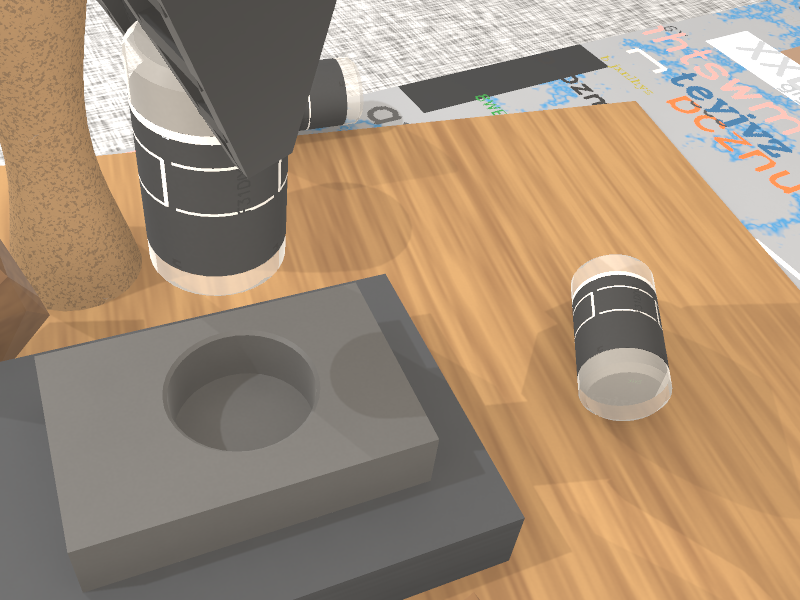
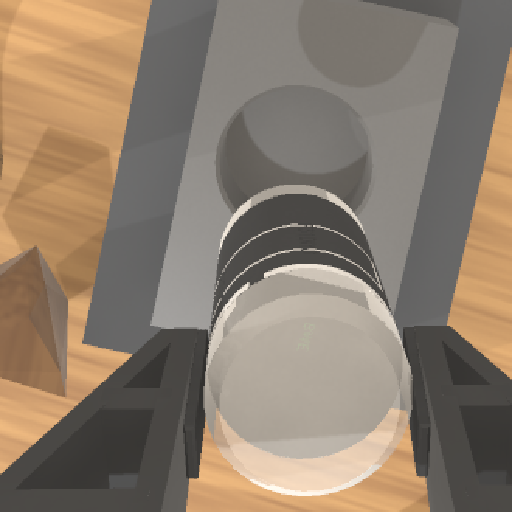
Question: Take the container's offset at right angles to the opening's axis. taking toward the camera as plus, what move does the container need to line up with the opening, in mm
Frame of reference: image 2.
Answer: +3.0 mm
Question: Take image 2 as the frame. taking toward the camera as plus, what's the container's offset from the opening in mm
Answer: -3.0 mm
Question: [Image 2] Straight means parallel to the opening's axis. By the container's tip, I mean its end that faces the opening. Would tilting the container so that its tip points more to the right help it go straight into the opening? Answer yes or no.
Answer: yes
